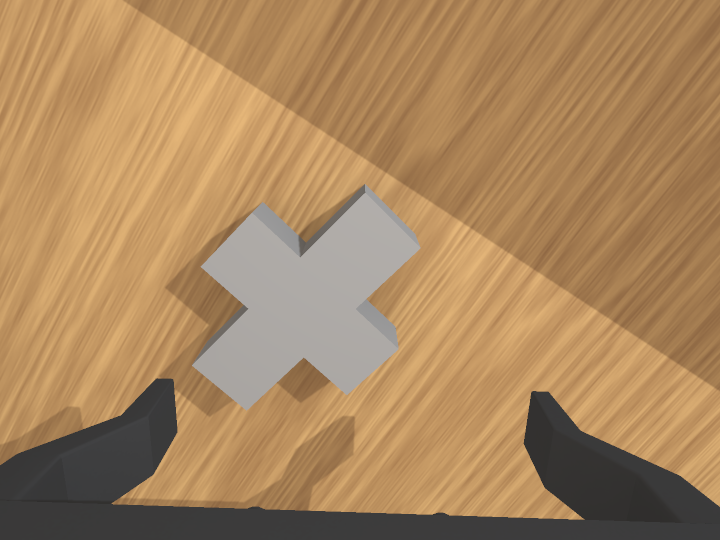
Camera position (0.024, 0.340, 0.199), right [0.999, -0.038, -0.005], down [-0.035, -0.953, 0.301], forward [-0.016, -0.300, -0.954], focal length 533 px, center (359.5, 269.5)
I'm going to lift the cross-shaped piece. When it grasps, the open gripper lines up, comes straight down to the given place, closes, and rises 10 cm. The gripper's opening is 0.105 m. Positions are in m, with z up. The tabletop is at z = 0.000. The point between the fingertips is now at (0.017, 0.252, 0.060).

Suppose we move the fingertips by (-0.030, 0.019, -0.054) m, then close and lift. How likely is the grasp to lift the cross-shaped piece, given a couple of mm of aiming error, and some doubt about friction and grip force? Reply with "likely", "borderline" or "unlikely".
likely
